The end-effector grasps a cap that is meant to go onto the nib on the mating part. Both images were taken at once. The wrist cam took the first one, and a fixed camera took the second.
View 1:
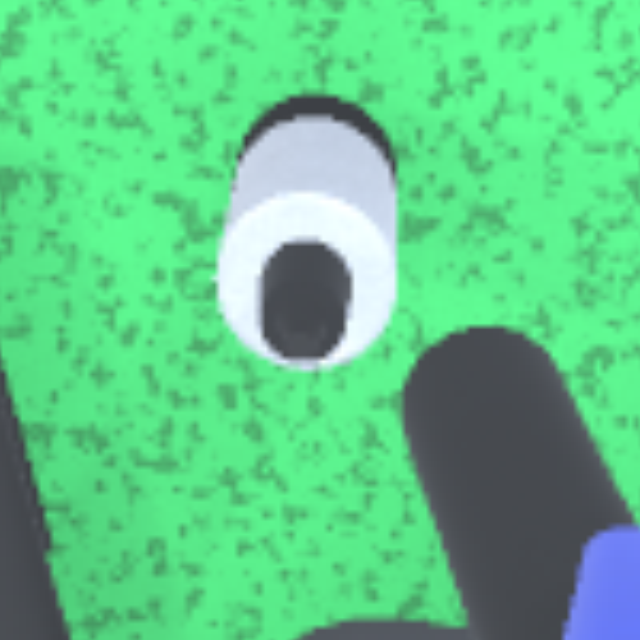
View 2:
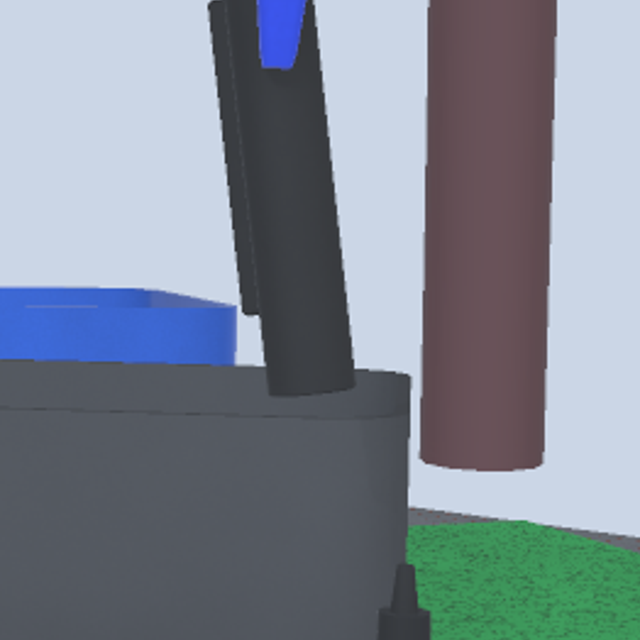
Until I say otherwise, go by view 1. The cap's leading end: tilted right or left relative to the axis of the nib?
left

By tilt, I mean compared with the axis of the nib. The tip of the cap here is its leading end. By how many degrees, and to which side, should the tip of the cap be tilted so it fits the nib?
7° to the right

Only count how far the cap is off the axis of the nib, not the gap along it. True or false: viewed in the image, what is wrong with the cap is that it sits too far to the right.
True

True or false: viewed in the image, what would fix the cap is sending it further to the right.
False

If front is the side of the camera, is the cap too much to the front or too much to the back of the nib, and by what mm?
Too much to the front, 3.9 mm.

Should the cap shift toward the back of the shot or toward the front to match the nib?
Toward the back

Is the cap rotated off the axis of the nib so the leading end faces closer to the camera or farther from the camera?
closer
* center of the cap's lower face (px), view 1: (481, 404)
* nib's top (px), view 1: (300, 346)
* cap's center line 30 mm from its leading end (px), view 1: (566, 606)
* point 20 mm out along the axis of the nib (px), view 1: (290, 442)
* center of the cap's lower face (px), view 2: (312, 392)
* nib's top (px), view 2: (405, 565)
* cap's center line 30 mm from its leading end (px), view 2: (286, 156)
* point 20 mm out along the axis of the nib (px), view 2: (409, 411)
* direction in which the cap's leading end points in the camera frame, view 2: [0.11, 0.99, 0.02]
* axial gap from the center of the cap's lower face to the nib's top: 22.7 mm
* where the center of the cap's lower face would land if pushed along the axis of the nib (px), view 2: (308, 569)
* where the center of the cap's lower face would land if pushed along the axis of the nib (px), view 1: (471, 298)

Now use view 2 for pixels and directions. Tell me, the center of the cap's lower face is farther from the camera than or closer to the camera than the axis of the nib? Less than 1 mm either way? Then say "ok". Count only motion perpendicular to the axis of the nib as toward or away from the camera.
closer
